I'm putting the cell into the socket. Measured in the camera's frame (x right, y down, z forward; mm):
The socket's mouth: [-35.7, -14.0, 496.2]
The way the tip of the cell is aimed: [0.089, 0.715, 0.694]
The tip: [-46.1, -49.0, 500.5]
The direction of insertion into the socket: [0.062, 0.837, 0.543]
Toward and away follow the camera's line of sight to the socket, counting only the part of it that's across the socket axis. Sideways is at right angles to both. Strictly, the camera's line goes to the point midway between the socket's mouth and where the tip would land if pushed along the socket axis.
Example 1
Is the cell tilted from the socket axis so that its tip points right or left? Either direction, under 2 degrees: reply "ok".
right
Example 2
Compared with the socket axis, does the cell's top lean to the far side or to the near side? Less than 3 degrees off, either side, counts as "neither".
near side
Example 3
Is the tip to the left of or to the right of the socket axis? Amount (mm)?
6 mm left
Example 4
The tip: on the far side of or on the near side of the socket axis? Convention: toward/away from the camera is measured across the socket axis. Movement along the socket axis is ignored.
far side
